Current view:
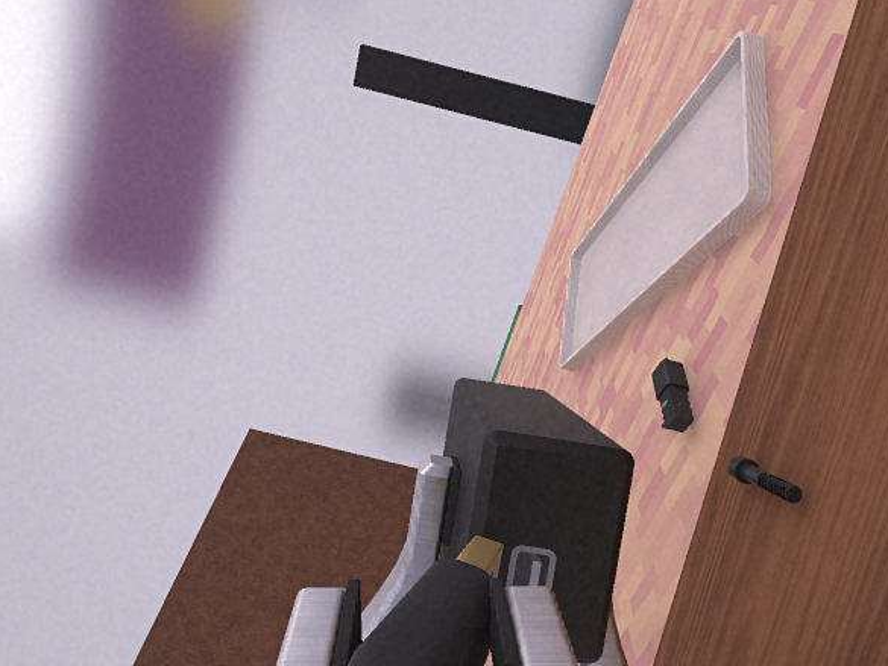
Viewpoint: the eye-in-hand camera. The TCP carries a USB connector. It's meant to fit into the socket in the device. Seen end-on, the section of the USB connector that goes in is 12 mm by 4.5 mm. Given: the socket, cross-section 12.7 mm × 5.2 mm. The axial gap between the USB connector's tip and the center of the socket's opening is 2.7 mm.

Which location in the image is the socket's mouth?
(527, 592)
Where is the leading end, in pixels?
(482, 576)
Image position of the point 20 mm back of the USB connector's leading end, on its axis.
(438, 641)
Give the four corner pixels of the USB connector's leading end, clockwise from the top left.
(475, 534), (504, 543), (489, 619), (461, 608)
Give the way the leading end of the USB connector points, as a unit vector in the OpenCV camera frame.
[0.38, 0.00, 0.93]
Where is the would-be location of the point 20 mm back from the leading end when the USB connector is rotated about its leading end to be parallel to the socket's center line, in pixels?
(503, 654)
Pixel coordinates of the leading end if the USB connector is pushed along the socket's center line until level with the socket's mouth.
(480, 568)
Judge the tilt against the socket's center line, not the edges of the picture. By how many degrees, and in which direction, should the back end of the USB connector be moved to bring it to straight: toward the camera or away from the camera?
10°, away from the camera
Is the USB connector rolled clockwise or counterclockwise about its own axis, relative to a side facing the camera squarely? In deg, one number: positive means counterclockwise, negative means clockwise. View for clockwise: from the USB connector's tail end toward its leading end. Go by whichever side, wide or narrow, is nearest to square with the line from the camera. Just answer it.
21
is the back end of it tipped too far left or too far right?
left
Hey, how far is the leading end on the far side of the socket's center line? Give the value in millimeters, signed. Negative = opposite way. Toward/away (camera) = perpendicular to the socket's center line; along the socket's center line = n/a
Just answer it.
-6.1
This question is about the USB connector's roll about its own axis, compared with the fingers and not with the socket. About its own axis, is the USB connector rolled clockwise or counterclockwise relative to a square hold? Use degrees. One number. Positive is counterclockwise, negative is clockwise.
-12
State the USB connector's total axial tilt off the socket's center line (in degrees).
23°
